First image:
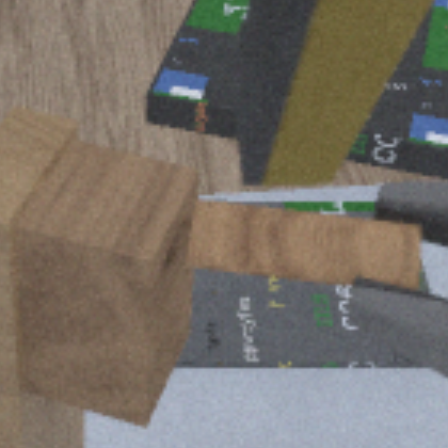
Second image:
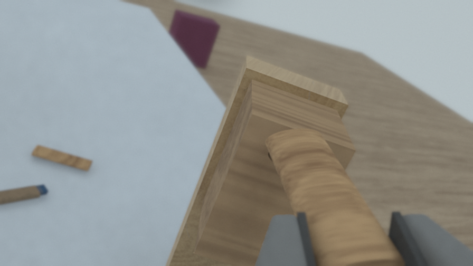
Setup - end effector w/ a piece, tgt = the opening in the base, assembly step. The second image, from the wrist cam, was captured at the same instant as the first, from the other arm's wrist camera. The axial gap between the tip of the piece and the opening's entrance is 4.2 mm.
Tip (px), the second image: [293, 139]
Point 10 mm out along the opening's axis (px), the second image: [298, 182]
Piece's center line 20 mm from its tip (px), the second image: [320, 189]
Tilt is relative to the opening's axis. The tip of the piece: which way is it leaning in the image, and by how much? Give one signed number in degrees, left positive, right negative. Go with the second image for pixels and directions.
9°
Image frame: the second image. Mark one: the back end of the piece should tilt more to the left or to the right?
left
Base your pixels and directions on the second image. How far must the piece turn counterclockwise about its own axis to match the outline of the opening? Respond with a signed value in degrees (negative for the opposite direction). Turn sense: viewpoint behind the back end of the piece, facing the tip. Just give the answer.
-22
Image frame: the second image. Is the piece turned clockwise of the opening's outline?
No.
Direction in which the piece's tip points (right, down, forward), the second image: [-0.15, -0.49, 0.86]
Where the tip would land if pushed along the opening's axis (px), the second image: [292, 132]
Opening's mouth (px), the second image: [294, 161]
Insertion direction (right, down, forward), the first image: [-0.94, -0.22, 0.25]
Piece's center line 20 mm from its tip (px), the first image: [298, 245]
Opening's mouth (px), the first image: [176, 243]
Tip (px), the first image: [192, 232]
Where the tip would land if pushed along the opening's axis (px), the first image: [171, 226]
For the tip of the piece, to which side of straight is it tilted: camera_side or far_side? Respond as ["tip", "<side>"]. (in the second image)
["tip", "camera_side"]
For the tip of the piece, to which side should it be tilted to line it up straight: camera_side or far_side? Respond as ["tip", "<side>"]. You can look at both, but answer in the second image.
["tip", "far_side"]
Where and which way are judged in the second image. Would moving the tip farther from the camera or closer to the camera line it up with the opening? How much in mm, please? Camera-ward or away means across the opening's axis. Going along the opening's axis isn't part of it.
8 mm farther
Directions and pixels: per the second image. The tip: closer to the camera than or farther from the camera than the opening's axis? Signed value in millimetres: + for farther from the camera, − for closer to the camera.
-8
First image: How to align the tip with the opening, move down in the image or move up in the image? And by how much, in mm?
3 mm down
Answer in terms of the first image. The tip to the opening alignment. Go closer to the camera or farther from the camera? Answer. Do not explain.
Farther
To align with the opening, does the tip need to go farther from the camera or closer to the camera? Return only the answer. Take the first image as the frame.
Farther
